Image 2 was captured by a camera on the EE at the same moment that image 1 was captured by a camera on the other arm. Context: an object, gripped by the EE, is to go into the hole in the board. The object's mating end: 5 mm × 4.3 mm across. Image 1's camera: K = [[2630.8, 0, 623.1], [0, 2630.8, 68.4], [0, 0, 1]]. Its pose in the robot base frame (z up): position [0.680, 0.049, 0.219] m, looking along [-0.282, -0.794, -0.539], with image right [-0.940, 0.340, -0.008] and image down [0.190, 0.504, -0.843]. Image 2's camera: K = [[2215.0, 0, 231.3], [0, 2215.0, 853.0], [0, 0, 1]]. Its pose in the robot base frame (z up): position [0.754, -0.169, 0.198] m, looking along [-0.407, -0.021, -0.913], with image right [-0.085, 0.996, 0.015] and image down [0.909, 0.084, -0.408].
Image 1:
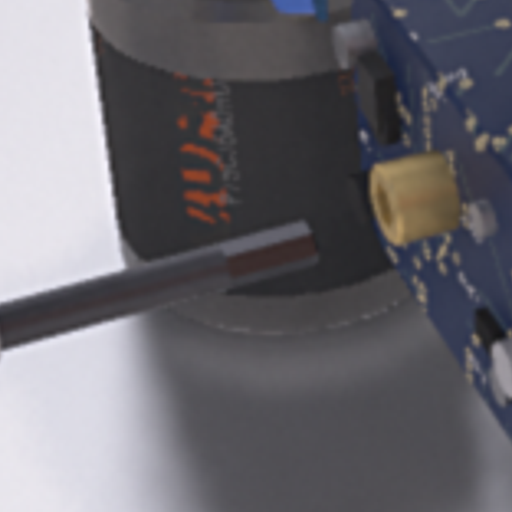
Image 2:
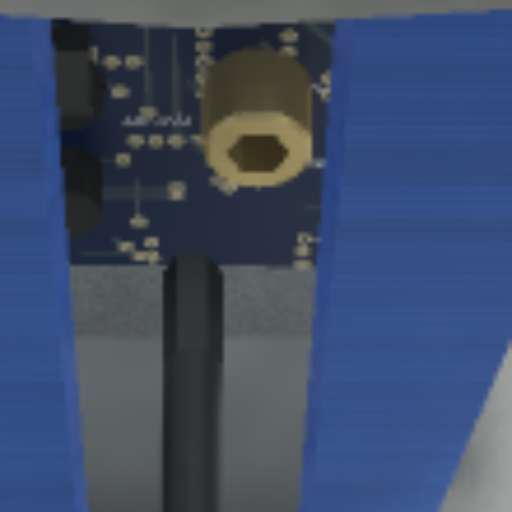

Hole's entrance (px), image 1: (384, 205)
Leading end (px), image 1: (312, 242)
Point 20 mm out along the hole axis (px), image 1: (203, 254)
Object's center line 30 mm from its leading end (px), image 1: (40, 316)
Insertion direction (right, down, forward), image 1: [0.90, -0.24, 0.36]
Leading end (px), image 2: (192, 268)
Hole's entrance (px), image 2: (258, 153)
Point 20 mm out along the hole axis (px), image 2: (261, 354)
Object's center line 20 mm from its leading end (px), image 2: (192, 470)
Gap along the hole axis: 6.7 mm
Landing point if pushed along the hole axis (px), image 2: (192, 204)
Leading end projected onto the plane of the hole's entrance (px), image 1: (369, 226)
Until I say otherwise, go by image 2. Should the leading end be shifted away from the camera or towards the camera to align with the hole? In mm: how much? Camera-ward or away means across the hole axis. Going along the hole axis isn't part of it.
Towards, 6.1 mm
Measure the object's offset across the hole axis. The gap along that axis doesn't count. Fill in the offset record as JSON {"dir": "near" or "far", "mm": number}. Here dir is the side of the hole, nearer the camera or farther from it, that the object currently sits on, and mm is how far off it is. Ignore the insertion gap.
{"dir": "far", "mm": 6.1}
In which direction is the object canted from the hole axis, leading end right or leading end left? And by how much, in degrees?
0 degrees
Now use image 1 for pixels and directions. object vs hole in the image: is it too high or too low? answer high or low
low
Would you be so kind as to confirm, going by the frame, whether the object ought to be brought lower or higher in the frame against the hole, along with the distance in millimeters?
Higher, 1.7 mm
